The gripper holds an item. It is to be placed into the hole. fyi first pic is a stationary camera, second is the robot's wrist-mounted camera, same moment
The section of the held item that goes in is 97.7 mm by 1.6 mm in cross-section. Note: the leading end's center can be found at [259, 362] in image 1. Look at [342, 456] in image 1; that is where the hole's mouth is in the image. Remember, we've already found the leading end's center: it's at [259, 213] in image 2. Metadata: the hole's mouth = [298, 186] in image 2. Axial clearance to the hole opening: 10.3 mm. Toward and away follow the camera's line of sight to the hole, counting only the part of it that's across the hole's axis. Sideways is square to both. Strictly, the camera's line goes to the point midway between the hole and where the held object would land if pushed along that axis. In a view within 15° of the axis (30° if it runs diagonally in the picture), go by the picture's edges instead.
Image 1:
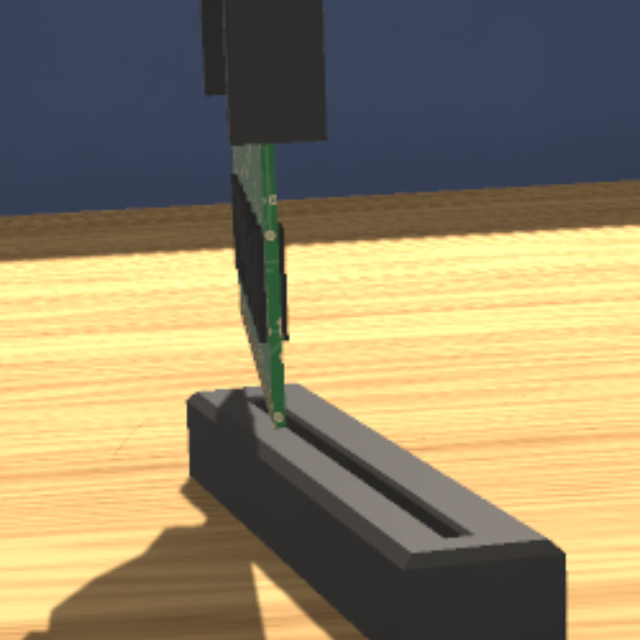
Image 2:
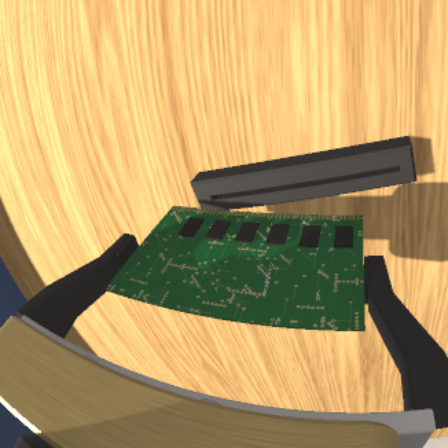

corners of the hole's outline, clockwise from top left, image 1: [249, 399], [266, 397], [464, 531], [443, 533]
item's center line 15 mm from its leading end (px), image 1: [255, 257]
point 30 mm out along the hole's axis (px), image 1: [334, 235]
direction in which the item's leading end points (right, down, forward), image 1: [0.05, 0.97, 0.24]
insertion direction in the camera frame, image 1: [0.05, 0.97, 0.24]
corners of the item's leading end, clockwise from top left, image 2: [177, 205], [357, 214], [357, 217], [178, 208]
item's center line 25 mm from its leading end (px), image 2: [244, 246]
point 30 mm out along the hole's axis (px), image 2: [286, 222]
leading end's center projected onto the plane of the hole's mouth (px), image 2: [265, 202]
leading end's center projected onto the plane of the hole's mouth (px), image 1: [263, 434]

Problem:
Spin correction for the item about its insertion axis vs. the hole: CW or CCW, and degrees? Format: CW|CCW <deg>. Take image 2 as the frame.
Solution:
CCW 11

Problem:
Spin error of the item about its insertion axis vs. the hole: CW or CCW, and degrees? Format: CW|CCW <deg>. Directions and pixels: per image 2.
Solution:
CW 11

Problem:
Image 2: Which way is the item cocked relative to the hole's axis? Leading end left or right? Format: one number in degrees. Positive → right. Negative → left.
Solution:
0

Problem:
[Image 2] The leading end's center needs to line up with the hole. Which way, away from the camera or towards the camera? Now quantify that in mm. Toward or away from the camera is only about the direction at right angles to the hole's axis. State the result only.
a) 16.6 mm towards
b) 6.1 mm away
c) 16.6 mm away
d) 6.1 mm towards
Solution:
a

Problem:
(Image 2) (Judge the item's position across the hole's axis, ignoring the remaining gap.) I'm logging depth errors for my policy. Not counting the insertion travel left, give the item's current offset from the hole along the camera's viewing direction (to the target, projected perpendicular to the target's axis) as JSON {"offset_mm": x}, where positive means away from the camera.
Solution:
{"offset_mm": 16.6}
